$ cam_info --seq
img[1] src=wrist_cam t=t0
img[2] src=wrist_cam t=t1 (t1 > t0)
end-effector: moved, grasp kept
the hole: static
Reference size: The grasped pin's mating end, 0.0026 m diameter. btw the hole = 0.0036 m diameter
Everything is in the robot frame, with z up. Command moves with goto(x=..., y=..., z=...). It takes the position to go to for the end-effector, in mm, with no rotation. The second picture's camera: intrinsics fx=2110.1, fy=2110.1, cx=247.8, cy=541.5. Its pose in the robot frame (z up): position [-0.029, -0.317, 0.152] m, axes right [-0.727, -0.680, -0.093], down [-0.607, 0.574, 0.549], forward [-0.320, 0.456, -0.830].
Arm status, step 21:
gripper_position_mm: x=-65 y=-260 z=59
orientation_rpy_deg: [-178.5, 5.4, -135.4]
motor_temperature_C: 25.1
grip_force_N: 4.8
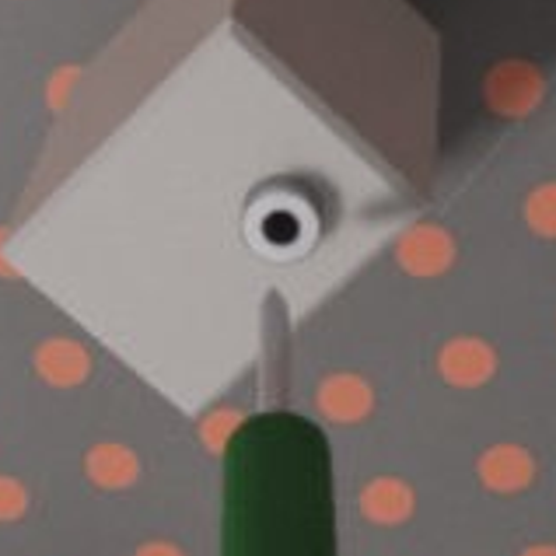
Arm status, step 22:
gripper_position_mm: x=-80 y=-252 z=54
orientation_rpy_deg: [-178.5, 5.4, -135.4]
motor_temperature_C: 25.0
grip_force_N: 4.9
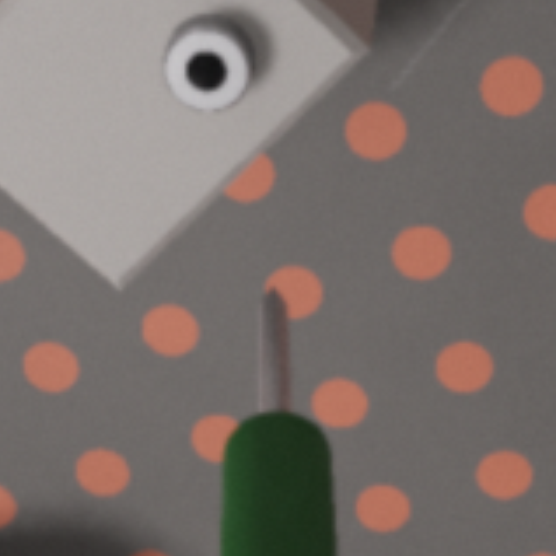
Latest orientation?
[-178.5, 5.4, -135.4]
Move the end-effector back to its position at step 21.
goto(x=-65, y=-260, z=59)
